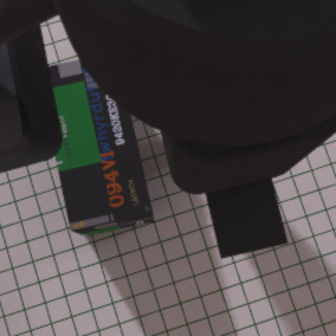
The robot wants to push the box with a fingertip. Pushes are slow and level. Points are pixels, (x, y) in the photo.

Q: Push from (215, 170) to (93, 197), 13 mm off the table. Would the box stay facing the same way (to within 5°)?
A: No
